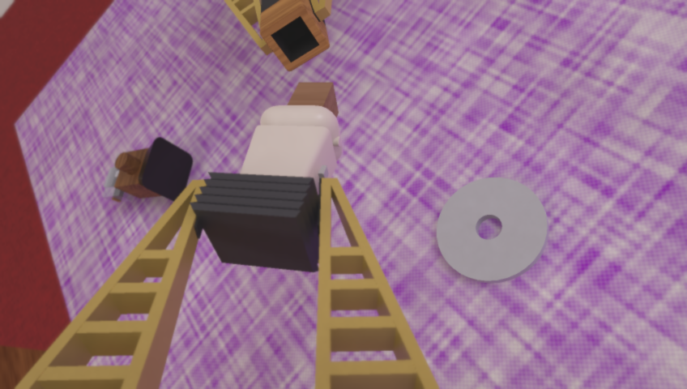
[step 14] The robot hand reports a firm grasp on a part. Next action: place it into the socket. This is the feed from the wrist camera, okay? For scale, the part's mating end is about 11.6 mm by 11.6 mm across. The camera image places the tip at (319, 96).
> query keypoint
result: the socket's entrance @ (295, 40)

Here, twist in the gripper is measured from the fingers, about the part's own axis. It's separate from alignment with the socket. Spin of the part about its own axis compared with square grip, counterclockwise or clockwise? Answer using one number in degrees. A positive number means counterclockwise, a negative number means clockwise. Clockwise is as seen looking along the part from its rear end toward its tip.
8
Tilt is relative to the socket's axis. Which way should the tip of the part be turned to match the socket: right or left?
Left
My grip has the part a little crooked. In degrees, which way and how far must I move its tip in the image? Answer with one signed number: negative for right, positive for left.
19°
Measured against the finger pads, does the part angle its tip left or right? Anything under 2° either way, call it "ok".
Right
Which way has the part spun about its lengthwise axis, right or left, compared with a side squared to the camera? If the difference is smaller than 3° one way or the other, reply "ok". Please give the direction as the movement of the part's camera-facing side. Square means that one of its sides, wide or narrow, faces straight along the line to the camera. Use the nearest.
Left
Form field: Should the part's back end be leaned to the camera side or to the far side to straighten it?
The back end should be leaned 4° to the camera side.
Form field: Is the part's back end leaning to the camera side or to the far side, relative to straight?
The back end leans 4° to the far side.
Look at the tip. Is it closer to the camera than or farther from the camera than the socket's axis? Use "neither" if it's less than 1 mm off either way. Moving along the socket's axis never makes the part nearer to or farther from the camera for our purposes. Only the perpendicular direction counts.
Farther
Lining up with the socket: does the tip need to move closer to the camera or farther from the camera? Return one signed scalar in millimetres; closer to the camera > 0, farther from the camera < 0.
9.9
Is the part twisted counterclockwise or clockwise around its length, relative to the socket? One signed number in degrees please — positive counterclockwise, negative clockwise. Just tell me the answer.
-22
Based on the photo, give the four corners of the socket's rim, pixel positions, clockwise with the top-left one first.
(270, 35), (300, 15), (319, 44), (290, 62)
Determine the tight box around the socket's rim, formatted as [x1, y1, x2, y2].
[270, 15, 319, 62]
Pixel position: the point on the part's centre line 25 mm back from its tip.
(297, 145)
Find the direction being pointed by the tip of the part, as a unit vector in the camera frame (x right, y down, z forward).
[0.22, -0.71, 0.66]
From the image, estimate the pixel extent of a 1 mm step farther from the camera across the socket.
2.8
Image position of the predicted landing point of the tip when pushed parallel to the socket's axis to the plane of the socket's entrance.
(314, 64)
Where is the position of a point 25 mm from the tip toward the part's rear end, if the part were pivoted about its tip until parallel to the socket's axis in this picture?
(325, 141)
